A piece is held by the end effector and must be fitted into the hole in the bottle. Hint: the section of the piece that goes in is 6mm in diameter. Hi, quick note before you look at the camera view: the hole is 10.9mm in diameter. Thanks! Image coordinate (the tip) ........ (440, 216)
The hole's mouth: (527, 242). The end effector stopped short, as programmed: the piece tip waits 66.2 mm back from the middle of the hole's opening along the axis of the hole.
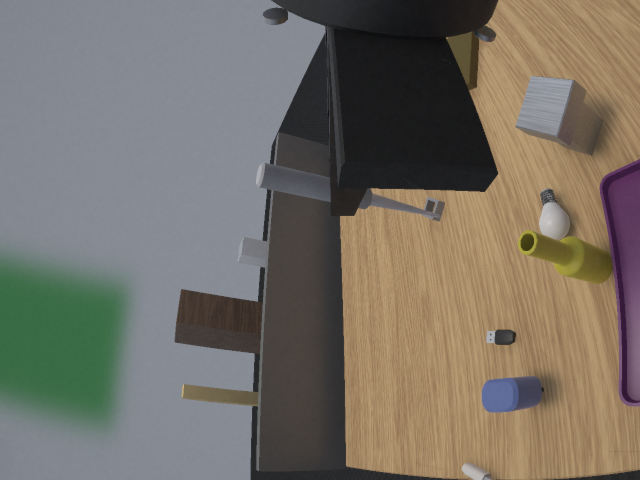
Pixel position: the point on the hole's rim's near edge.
(533, 244)
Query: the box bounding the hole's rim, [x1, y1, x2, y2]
[520, 233, 534, 251]
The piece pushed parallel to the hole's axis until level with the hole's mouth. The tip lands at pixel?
(520, 241)
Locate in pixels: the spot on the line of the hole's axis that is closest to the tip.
(447, 217)
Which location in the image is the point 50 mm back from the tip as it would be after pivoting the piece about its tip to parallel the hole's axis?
(352, 191)
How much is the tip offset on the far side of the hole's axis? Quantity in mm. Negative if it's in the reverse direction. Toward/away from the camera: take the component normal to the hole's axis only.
5.5
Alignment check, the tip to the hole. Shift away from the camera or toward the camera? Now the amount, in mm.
Toward, 5.5 mm
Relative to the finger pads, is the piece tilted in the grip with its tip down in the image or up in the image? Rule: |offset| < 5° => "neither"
neither
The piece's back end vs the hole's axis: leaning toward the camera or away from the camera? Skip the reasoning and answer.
Toward
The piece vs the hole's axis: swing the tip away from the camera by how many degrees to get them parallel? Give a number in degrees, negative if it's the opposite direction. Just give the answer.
-2.9
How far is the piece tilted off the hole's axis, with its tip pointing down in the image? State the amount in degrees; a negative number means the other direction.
-1.4
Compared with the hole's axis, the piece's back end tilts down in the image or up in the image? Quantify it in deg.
Down, 1.4°
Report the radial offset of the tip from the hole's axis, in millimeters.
5.5 mm
